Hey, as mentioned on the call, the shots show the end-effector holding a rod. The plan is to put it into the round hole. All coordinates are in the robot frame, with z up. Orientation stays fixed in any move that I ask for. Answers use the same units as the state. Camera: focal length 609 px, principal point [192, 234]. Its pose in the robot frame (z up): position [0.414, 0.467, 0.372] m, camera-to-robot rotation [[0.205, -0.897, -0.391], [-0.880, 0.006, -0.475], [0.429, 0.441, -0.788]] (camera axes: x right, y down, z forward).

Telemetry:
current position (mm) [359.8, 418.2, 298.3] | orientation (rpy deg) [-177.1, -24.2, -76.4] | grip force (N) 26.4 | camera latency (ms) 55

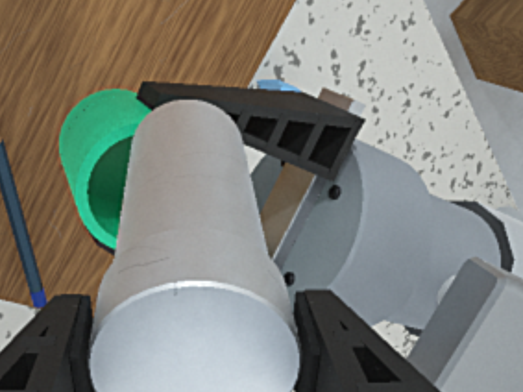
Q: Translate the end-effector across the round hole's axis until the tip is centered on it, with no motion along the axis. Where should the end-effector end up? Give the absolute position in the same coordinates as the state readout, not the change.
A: [346.2, 425.5, 297.7]

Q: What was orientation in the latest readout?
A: [-177.1, -24.2, -76.4]
